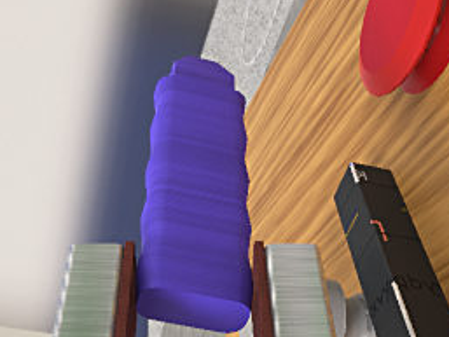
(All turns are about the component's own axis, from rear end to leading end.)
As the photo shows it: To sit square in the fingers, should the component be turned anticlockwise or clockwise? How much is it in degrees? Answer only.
Anticlockwise, 15 deg

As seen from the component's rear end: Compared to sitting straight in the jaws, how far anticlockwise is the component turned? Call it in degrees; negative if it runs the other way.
-15

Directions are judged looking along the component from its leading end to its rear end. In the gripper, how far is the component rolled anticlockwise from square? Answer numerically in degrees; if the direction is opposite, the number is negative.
15
